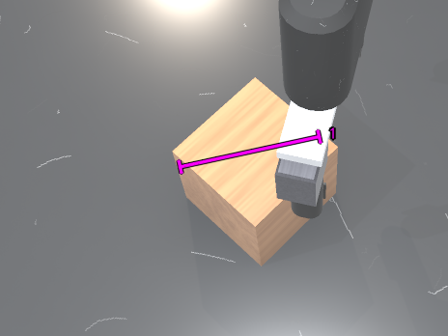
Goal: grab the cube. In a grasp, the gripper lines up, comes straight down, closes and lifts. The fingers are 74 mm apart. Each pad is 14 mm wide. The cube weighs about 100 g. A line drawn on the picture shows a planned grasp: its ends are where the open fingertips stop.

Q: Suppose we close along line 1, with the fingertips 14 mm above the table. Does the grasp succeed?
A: No.
